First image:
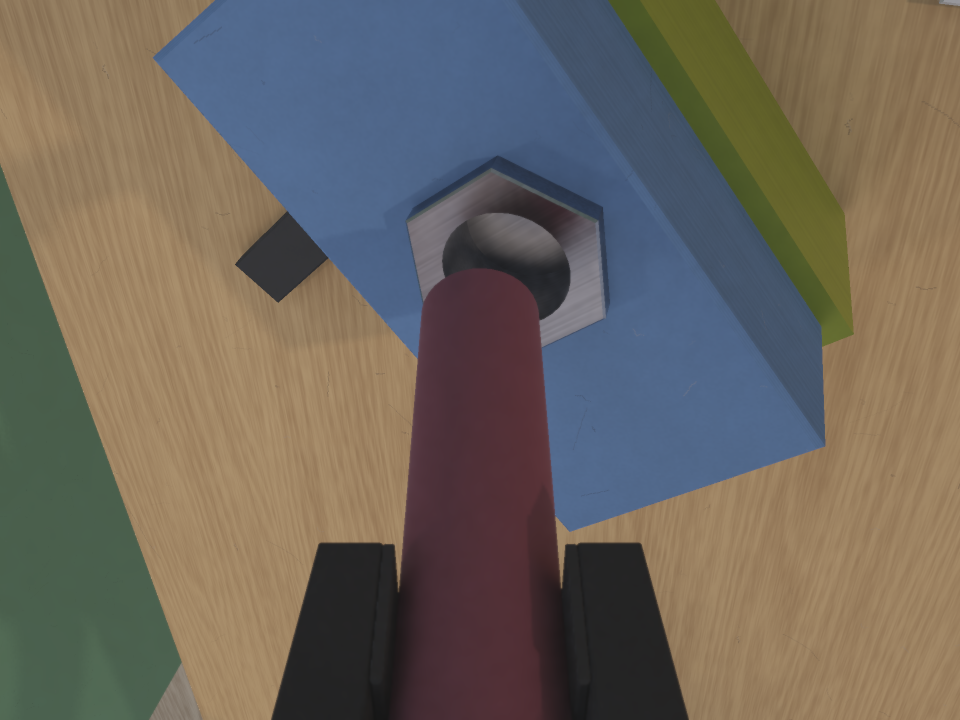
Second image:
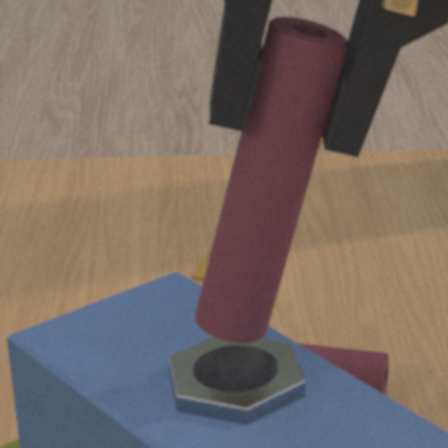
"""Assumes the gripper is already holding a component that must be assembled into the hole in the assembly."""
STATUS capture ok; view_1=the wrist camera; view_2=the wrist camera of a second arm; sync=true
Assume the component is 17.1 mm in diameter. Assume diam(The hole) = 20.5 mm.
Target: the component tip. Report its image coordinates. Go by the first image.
[480, 317]

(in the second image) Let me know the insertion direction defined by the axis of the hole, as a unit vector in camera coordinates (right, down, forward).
[-0.03, 0.89, 0.45]

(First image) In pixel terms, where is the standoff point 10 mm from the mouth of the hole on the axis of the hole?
[490, 307]

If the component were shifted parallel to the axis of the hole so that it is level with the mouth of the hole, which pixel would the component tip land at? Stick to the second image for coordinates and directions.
[232, 368]

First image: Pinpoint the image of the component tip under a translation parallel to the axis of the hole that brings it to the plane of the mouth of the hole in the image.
[499, 271]

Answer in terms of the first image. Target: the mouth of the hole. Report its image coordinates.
[505, 271]

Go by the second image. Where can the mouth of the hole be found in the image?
[235, 367]

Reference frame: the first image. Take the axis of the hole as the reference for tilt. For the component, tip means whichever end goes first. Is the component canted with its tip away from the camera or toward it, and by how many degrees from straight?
Tip away from the camera, 4.8°

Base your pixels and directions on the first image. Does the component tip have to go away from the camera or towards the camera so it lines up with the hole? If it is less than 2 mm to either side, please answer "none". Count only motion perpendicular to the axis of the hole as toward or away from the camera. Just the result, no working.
none

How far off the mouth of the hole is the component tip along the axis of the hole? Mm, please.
12.6 mm

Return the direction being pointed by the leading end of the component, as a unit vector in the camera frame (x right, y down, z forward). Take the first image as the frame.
[0.00, -0.62, 0.79]

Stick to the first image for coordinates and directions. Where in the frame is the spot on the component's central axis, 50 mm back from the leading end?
[480, 594]

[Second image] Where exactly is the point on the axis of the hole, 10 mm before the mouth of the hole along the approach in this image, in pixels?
[234, 331]

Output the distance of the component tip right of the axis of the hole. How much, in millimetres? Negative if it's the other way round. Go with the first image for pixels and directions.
-0.8

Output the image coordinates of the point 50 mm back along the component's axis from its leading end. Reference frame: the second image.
[283, 128]

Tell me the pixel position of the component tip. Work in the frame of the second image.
[230, 323]
